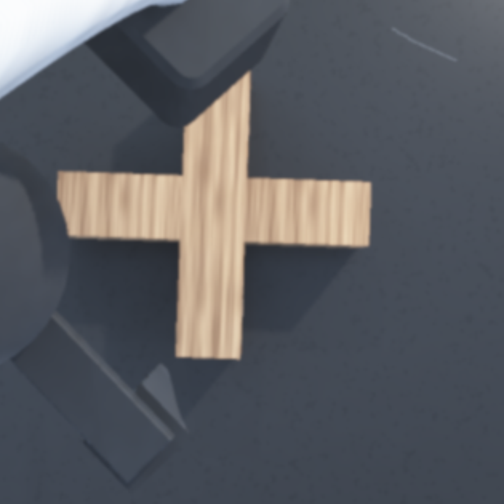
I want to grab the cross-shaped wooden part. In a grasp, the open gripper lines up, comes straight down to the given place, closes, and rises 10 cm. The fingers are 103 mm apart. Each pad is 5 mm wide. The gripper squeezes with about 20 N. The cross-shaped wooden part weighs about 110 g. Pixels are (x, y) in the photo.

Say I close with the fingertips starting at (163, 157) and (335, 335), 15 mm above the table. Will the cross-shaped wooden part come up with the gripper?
Yes.
